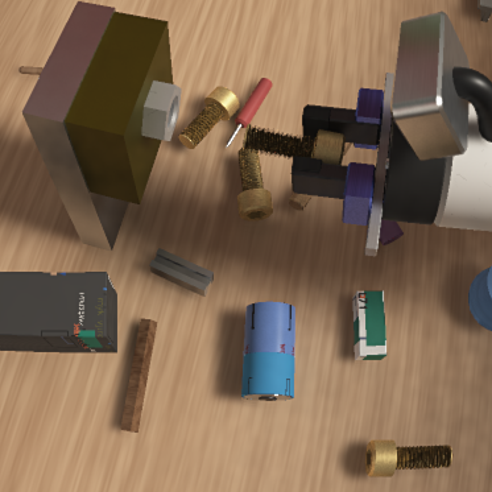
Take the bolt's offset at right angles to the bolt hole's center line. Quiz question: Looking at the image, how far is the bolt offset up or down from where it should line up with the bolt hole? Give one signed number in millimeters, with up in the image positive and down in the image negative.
-4 mm
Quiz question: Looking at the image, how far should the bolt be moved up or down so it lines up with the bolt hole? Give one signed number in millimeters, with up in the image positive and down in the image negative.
+4 mm
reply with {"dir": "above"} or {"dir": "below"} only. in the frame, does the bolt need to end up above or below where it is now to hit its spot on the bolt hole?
{"dir": "above"}
